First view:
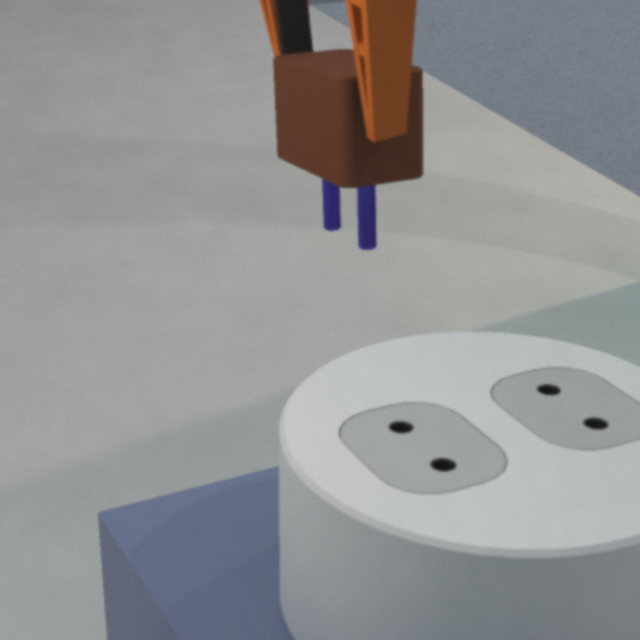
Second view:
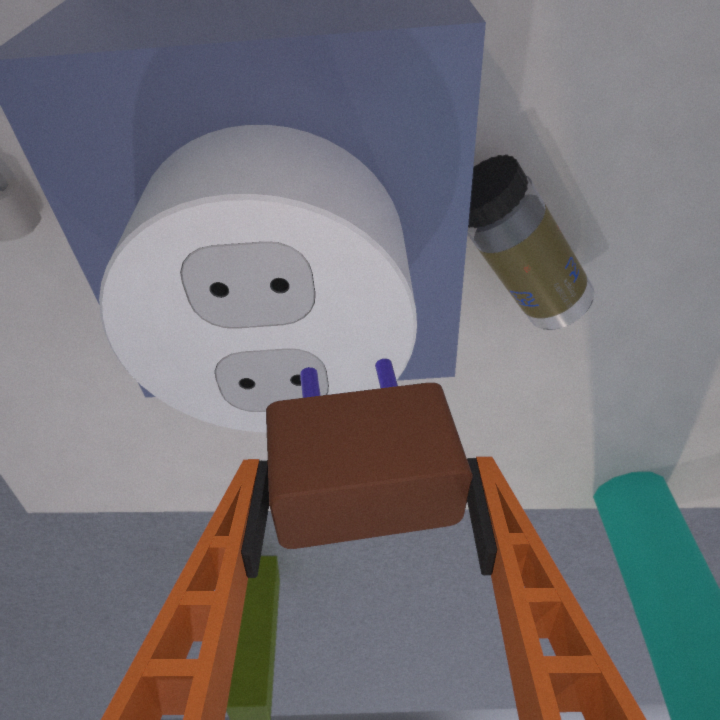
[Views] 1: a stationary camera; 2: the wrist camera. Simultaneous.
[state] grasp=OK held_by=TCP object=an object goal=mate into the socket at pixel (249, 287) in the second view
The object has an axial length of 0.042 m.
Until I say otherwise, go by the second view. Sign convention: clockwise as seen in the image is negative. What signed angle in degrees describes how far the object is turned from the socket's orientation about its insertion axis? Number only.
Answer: -2.4

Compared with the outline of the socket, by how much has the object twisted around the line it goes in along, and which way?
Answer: Clockwise, 2.4°.

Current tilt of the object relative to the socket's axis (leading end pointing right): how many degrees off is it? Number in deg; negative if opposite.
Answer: -6.3

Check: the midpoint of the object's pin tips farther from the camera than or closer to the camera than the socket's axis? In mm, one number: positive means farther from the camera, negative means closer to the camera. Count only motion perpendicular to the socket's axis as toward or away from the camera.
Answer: -10
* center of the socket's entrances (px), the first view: [421, 445]
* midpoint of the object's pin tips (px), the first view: [349, 238]
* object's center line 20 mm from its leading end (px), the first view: [347, 155]
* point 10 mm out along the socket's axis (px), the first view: [423, 408]
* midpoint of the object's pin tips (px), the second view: [346, 367]
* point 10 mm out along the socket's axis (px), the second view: [246, 308]
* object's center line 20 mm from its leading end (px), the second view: [357, 429]
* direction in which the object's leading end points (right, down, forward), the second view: [-0.15, -0.69, 0.71]
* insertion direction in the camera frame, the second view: [-0.04, -0.70, 0.71]
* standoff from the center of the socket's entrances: 42 mm
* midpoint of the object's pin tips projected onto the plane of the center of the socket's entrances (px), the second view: [343, 270]
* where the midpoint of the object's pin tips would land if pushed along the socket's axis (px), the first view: [346, 394]

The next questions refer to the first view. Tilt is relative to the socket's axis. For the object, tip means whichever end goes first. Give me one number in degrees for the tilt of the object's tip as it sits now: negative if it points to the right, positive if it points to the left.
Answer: -2.8°

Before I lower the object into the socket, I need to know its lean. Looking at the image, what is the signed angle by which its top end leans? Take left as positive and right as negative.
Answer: 2.8°
